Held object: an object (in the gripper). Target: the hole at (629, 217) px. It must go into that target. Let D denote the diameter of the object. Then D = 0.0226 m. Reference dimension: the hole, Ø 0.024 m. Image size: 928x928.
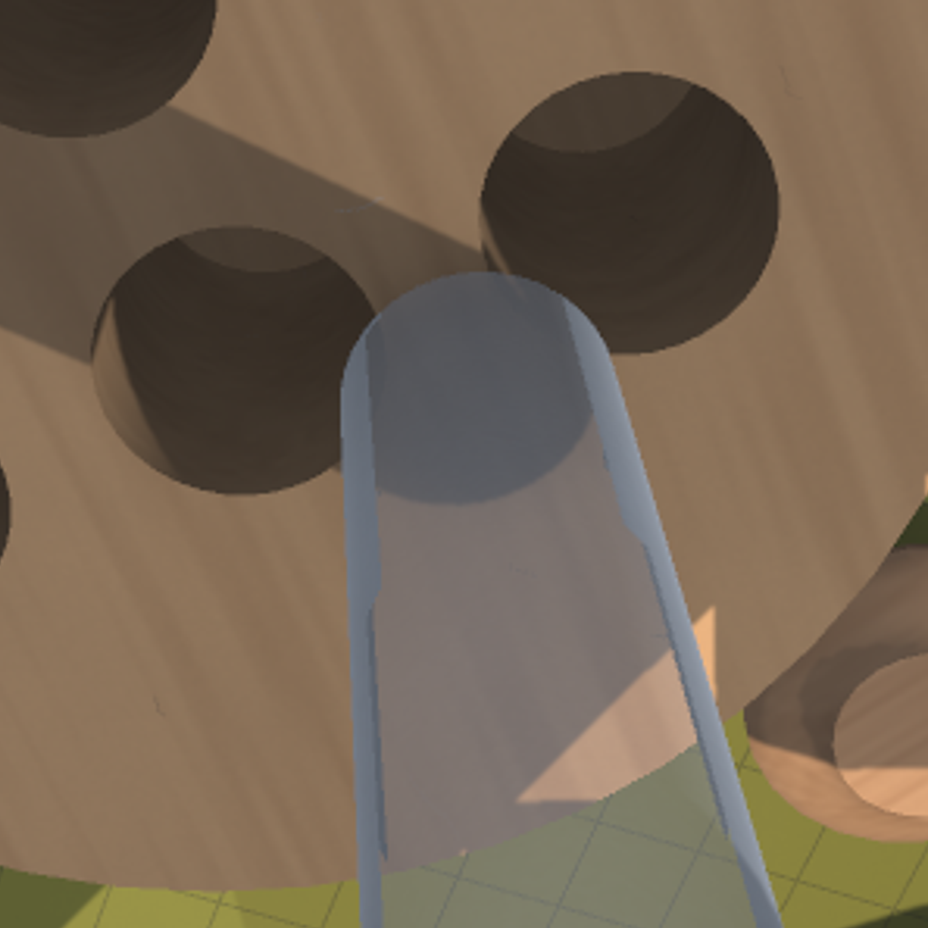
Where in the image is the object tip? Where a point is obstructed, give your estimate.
(478, 398)
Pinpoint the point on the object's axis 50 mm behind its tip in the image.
(528, 700)
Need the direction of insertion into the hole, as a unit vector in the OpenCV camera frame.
[-0.03, -0.45, 0.89]
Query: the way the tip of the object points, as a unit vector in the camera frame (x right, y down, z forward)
[-0.05, -0.41, 0.91]
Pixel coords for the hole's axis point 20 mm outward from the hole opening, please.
(654, 316)
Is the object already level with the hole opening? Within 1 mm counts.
Yes
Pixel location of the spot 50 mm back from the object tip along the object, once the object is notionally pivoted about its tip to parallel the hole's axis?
(507, 727)
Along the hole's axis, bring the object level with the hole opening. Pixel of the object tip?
(477, 394)
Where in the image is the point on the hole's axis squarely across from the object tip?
(629, 220)
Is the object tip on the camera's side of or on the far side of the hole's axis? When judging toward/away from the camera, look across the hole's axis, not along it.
Far side
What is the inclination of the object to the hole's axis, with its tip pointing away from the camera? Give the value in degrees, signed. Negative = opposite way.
+2
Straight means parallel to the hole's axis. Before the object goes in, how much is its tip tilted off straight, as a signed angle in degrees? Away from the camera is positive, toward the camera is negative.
+2°
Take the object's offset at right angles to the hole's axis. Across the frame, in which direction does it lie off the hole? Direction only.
left
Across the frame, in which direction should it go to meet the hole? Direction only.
right
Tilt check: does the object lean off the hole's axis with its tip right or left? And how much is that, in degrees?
Left, 2°
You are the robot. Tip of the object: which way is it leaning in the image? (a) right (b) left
b
